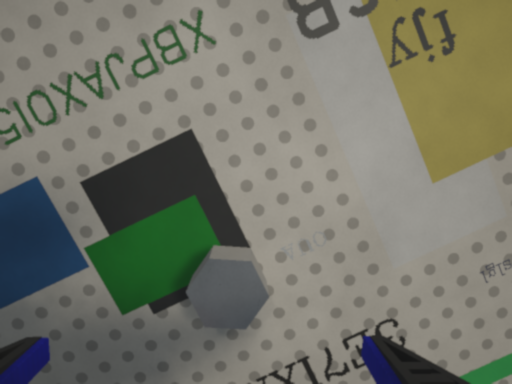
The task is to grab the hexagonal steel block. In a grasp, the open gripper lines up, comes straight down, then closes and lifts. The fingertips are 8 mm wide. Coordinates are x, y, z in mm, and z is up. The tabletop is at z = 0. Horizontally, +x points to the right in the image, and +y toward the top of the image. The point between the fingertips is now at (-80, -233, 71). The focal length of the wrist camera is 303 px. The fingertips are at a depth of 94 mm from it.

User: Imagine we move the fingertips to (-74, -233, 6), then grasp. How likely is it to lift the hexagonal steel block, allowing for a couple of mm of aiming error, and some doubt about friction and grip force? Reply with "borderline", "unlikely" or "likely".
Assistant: borderline
